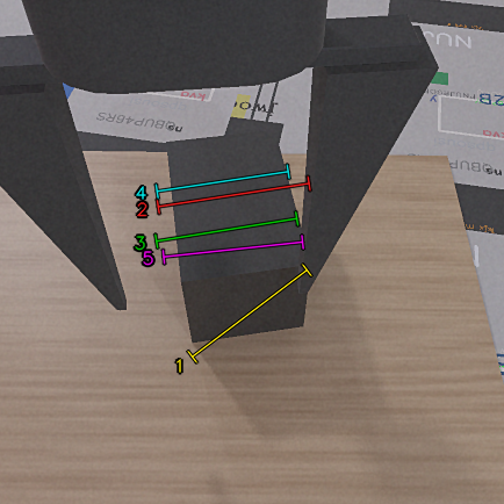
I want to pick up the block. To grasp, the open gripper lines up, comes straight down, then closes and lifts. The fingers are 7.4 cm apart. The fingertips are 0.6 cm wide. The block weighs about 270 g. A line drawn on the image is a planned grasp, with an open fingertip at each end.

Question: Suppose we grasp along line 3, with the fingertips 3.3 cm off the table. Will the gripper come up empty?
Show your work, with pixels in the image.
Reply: Open fingertips: (156, 241) and (296, 218)
Way in: clear.
The fingers overlap it by 2.3 cm from their tips.
Width at the pads: 5.8 cm
Once gripped, the pads press on it head-on.
Weight: about 270 g
Center of mass: (234, 233), 0.1 cm horizontally from the middle of where it's gripped
The pads can hold that.
Answer: No.
